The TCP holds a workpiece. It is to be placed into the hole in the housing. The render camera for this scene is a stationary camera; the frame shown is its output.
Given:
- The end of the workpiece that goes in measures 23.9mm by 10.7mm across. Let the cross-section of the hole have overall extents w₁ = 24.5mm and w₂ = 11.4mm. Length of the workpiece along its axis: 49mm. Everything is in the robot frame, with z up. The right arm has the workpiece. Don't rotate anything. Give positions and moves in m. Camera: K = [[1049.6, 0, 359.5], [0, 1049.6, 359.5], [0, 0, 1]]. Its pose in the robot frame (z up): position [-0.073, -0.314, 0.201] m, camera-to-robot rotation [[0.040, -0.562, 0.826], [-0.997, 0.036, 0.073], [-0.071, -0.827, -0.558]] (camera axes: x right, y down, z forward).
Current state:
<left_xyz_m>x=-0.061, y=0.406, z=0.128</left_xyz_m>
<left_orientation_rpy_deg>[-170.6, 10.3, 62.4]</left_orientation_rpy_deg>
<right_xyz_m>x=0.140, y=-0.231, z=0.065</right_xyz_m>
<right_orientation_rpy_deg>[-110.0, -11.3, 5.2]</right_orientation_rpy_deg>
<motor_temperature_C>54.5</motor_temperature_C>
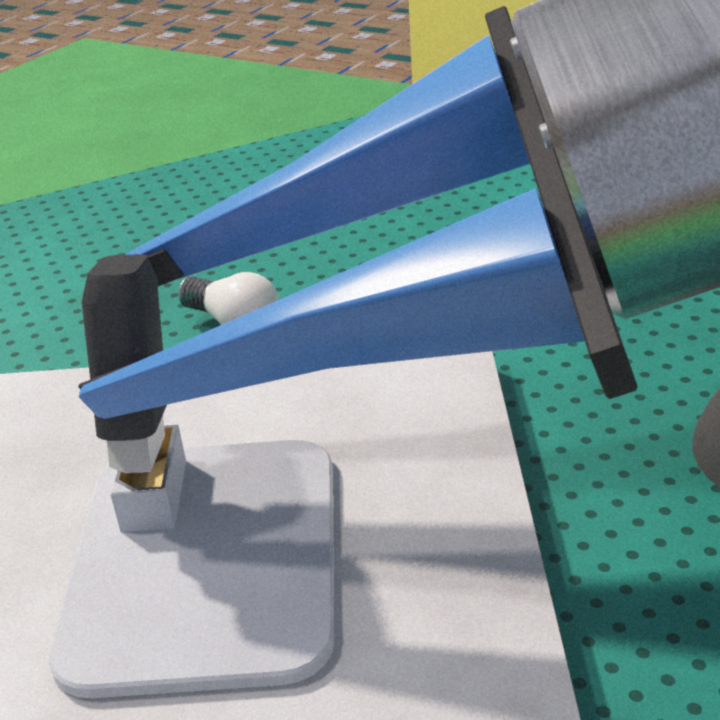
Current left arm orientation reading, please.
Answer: [-170.6, 10.3, 62.4]
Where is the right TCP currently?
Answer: x=0.140, y=-0.231, z=0.065
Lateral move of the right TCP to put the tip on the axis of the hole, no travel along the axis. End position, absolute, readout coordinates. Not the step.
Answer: x=0.146, y=-0.231, z=0.065
